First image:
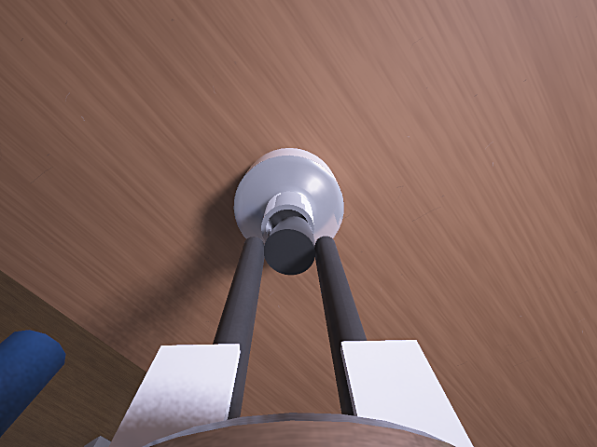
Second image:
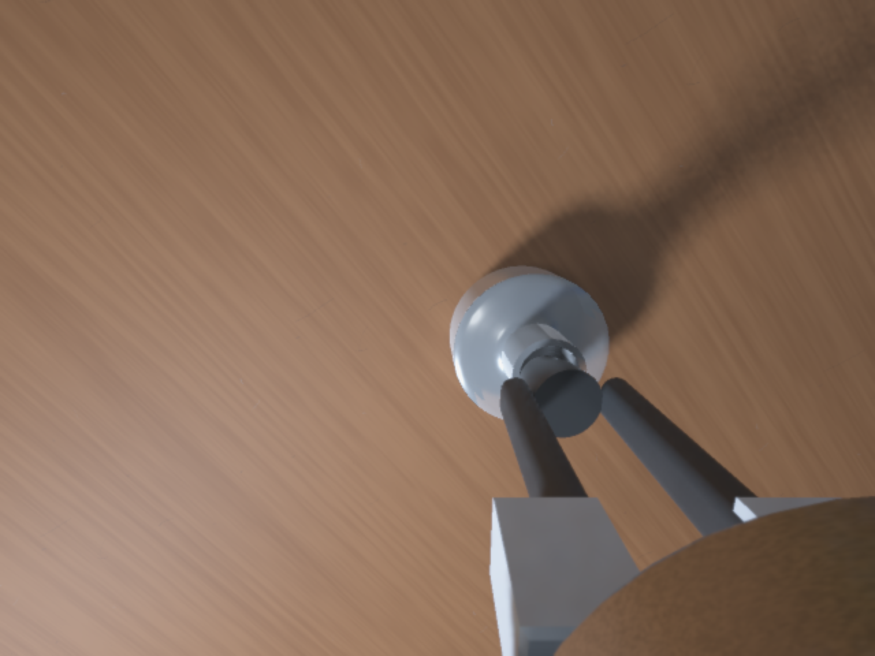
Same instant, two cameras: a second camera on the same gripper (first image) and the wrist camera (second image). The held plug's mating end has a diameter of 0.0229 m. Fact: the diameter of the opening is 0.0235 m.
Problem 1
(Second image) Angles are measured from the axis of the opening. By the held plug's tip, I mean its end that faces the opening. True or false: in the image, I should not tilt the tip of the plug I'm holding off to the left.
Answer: True

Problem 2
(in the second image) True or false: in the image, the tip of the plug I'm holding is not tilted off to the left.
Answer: False

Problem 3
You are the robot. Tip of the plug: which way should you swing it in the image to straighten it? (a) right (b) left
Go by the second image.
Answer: a

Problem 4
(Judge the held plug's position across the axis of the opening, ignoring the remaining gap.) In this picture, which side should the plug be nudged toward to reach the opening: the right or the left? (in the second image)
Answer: It should be nudged toward the right.
